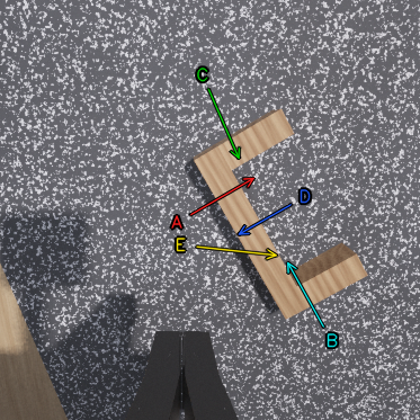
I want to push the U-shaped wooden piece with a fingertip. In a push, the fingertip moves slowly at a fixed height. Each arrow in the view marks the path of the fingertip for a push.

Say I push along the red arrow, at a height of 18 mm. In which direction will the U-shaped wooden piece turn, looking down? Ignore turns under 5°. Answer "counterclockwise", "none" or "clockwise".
clockwise
